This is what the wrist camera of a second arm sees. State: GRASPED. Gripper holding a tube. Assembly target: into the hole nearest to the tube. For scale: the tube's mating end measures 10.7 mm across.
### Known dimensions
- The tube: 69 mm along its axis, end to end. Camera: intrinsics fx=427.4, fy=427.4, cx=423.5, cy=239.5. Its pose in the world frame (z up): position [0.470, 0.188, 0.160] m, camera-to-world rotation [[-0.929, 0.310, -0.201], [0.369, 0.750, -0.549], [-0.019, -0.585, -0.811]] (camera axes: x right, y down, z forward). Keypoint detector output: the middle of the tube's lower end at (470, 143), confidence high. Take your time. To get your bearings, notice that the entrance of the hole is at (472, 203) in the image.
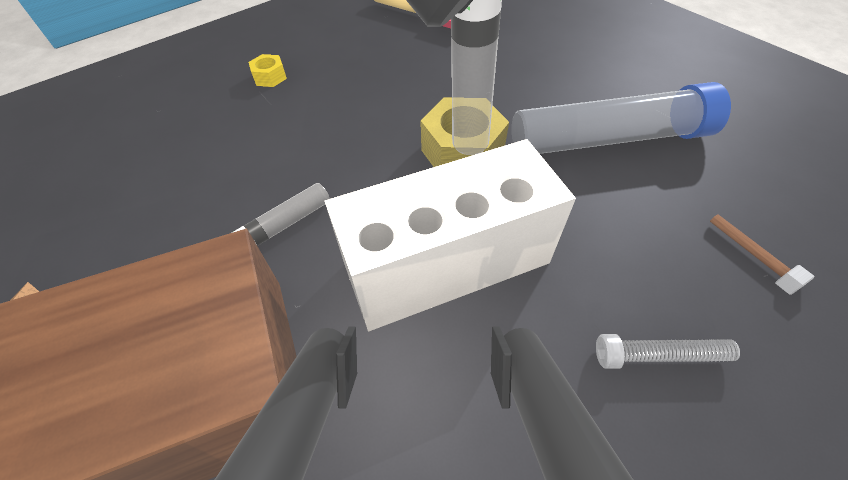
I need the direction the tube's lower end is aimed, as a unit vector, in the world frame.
[-0.05, -0.02, -1.00]

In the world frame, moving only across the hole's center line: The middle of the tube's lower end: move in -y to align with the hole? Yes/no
Yes

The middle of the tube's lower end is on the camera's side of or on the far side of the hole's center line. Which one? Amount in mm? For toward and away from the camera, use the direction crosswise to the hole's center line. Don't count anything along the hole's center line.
4.0 mm to the camera's side

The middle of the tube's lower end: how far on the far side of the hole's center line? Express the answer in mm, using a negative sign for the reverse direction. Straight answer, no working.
-4.0

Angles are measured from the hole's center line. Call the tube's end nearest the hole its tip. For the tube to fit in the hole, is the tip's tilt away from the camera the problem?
Yes

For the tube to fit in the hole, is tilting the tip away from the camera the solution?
No

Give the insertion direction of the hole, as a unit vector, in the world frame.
[0.00, 0.00, -1.00]

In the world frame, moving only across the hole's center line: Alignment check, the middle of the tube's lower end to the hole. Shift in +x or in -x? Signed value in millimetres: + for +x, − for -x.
-4.1

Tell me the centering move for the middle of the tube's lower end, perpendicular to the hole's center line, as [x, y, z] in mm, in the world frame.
[-4.1, -2.2, 0.0]

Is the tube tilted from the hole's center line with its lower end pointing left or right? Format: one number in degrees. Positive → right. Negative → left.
2

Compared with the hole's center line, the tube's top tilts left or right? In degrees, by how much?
2° left
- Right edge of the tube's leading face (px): (487, 144)
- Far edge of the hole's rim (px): (473, 190)
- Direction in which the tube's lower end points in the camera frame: [0.06, 0.55, 0.83]
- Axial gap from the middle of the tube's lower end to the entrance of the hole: 31.2 mm
